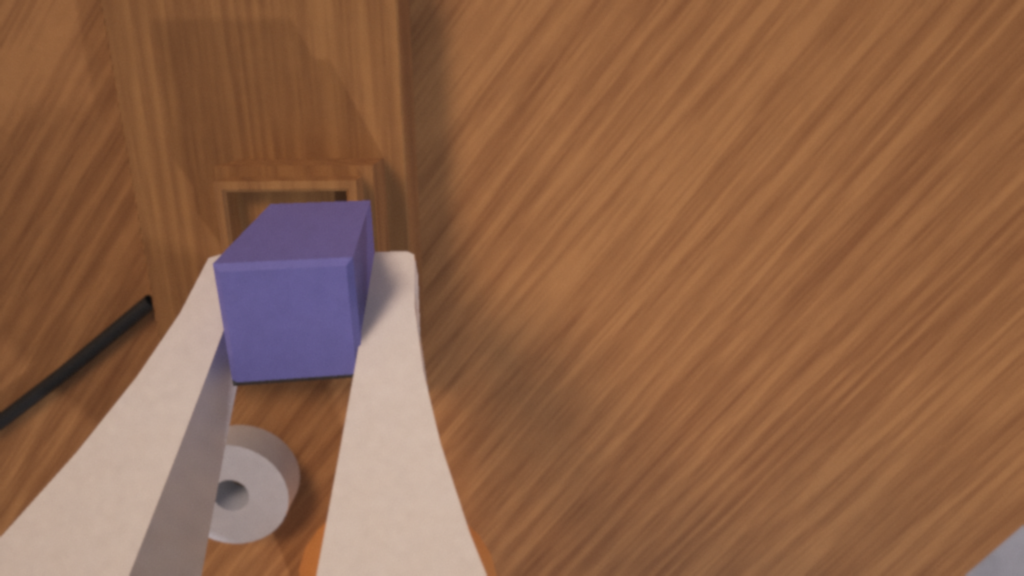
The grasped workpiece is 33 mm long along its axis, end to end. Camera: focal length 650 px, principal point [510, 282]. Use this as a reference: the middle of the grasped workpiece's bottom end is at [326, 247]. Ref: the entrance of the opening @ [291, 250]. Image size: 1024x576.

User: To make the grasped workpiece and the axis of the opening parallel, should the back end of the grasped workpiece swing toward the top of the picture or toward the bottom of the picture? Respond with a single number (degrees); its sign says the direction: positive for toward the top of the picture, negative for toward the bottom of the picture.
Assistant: +2
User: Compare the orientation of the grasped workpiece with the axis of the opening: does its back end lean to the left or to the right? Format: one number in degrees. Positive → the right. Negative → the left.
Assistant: +7
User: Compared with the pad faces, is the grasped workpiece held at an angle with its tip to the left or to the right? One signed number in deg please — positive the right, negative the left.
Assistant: -7
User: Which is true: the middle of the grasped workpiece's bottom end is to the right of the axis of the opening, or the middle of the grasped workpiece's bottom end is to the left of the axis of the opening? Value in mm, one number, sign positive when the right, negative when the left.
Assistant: +10.3
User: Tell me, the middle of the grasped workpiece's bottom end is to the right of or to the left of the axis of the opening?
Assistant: Right
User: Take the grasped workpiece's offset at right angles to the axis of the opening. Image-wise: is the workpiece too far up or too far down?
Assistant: Too far up
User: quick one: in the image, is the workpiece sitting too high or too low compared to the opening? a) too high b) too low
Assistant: a
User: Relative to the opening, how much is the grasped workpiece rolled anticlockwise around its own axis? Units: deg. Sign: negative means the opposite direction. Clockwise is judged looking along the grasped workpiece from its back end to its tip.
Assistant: 0
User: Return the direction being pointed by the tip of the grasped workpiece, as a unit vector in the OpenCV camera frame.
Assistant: [-0.14, -0.33, 0.94]
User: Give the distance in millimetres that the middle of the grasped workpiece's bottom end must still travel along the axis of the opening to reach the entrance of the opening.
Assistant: 14.1 mm
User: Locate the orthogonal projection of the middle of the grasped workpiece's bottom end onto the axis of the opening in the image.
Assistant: [266, 270]
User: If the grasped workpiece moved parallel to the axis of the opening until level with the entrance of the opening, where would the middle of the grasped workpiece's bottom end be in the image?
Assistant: [345, 229]
